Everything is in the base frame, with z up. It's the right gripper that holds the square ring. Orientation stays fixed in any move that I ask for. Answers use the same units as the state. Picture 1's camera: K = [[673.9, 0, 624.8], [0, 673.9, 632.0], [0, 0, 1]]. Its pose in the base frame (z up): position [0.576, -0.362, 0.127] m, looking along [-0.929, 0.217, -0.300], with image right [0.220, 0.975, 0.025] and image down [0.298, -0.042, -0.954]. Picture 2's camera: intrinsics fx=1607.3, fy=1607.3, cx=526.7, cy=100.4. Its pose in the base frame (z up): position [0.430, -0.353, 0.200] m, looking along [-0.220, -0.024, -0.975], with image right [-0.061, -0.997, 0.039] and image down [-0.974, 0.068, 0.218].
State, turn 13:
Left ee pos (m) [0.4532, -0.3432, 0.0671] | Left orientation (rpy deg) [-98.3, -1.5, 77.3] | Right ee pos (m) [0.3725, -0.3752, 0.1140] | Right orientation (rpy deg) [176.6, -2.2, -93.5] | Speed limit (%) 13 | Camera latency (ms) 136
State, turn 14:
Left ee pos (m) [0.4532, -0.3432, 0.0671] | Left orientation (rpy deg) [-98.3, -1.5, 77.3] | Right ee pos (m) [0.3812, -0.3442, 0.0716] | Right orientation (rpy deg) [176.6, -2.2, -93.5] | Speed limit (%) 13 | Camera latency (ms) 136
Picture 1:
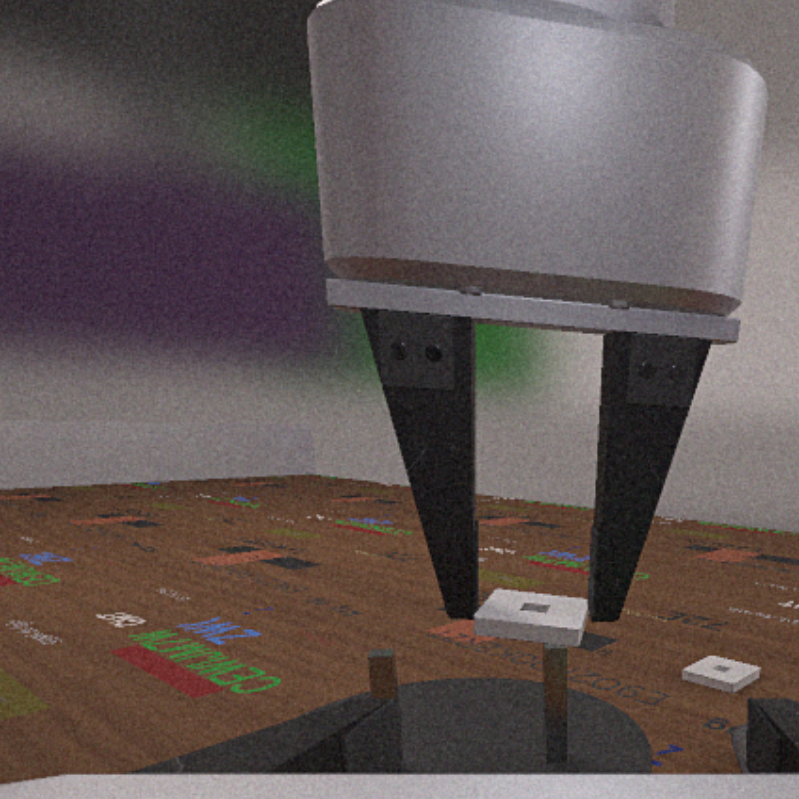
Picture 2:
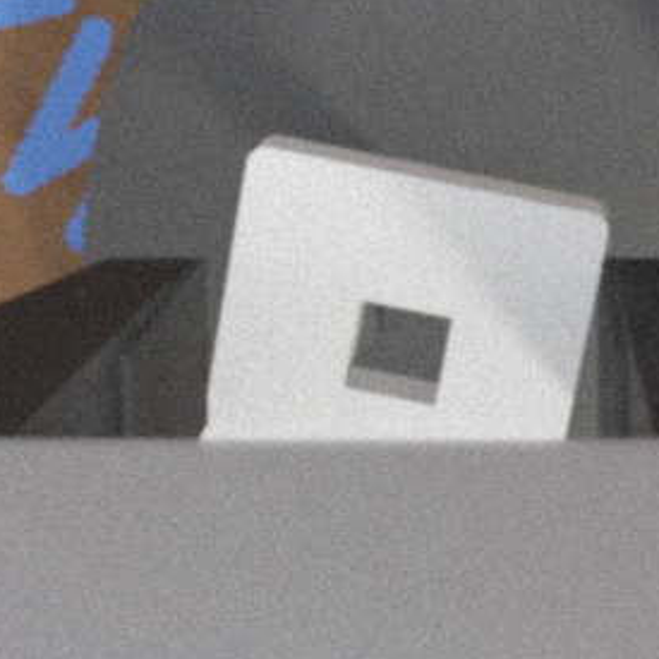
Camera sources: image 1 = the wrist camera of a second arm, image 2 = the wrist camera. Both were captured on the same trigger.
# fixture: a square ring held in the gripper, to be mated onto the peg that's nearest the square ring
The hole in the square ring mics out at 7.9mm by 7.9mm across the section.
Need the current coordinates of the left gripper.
[0.4532, -0.3432, 0.0671]
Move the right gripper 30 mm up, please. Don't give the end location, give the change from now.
[0.0000, 0.0000, 0.0300]
